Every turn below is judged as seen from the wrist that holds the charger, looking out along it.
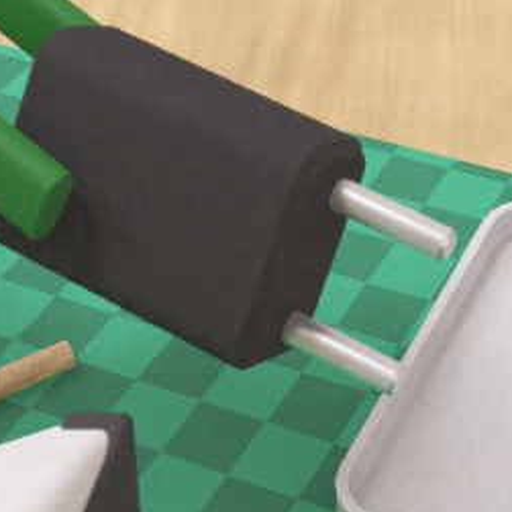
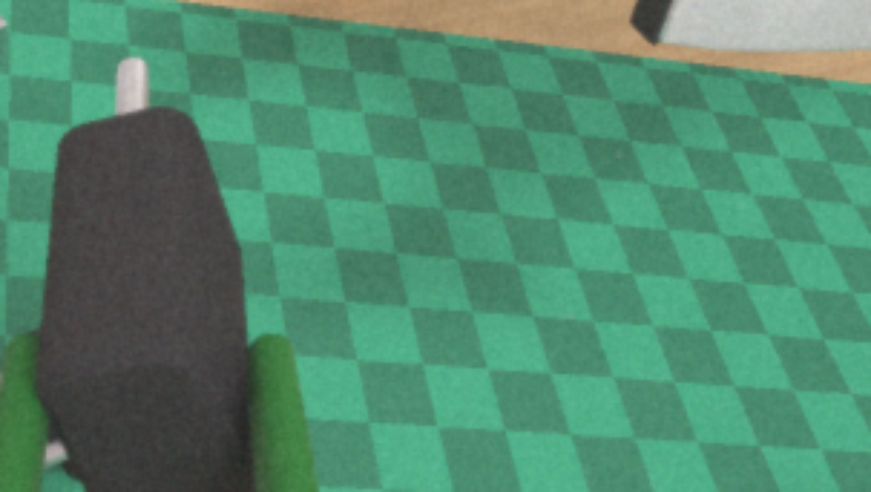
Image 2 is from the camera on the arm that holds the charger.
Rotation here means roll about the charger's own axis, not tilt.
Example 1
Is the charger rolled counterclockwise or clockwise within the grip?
counterclockwise
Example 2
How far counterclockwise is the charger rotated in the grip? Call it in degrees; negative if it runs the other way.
17
